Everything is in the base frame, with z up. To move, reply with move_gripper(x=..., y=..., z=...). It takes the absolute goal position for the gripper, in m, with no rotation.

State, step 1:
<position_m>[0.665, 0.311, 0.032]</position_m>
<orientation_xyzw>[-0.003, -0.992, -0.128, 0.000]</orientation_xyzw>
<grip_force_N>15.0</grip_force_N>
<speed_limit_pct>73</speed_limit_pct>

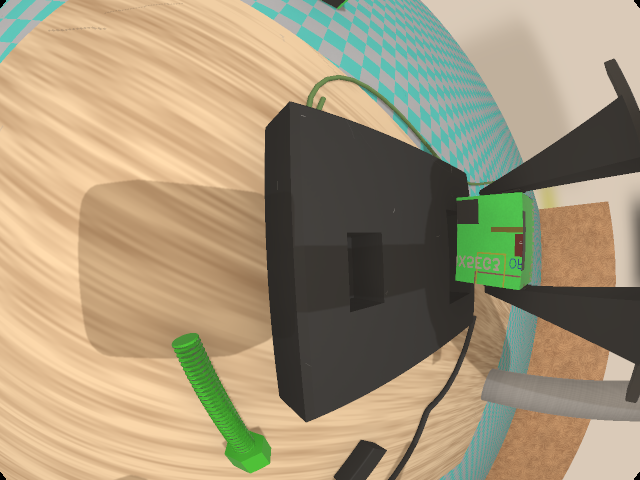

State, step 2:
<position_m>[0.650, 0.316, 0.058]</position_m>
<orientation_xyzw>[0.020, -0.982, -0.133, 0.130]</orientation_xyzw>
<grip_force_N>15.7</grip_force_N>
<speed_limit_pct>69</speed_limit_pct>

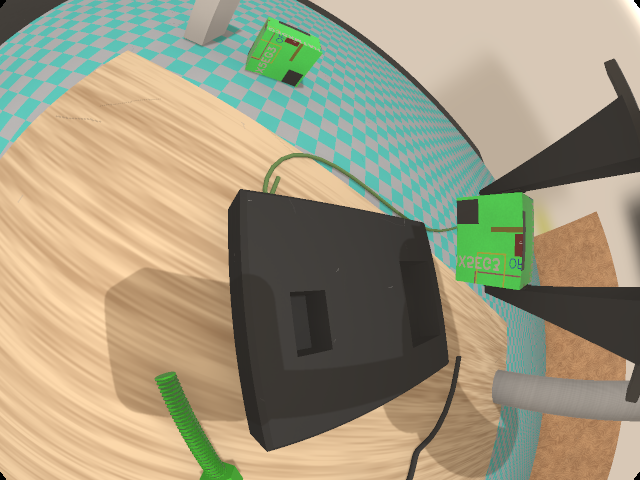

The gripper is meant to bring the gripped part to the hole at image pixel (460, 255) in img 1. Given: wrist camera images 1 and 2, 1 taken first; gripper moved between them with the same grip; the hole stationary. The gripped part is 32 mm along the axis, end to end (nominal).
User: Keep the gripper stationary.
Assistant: move_gripper(x=0.650, y=0.316, z=0.058)

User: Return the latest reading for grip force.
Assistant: 15.7 N

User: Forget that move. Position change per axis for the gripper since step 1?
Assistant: [-0.015, 0.005, 0.026]
